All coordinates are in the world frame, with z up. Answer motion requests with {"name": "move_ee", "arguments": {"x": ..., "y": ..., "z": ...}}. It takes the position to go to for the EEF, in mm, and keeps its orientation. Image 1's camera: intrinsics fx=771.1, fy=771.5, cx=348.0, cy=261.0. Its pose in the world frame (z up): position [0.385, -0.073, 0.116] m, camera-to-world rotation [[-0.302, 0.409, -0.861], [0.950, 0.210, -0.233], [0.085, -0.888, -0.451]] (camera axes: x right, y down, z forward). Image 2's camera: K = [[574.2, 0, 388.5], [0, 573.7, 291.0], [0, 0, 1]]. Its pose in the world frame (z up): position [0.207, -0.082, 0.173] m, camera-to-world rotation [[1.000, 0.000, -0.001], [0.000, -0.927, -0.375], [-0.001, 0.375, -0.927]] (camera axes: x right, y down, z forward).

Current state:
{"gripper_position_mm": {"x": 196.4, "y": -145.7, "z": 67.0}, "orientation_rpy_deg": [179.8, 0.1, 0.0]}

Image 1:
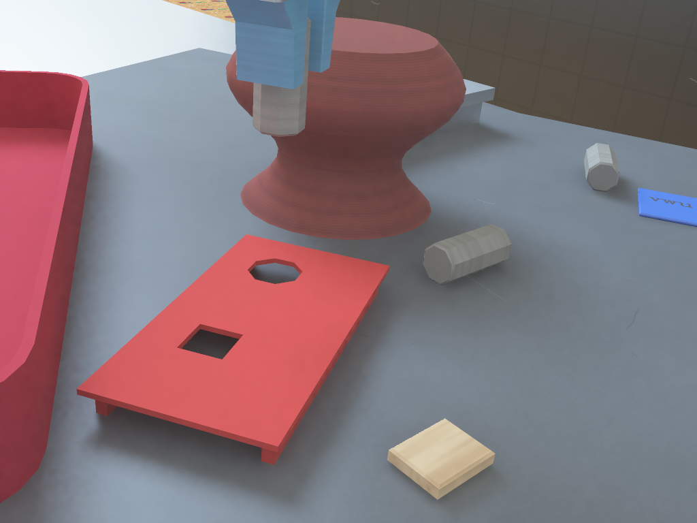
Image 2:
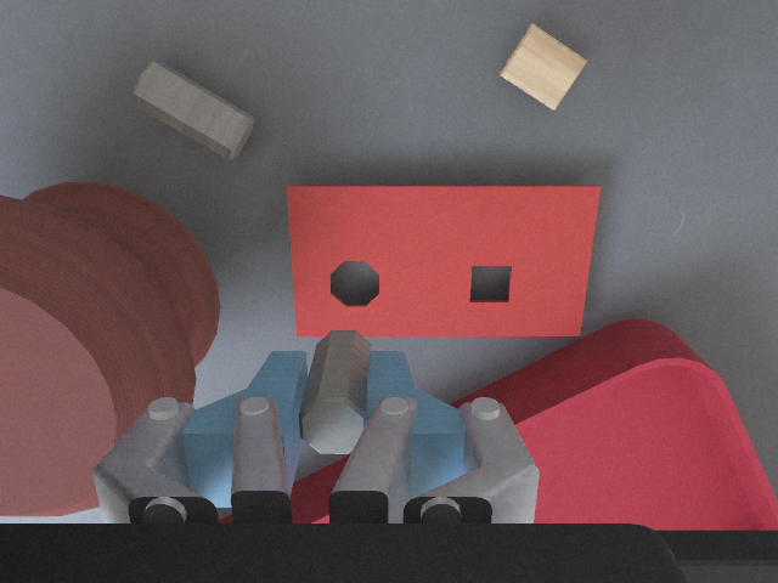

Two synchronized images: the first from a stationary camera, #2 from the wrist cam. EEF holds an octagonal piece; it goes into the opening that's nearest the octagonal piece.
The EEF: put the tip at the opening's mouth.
{"name": "move_ee", "arguments": {"x": 196.4, "y": -144.8, "z": 24.0}}

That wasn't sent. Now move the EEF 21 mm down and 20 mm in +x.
{"name": "move_ee", "arguments": {"x": 216.4, "y": -145.7, "z": 46.0}}
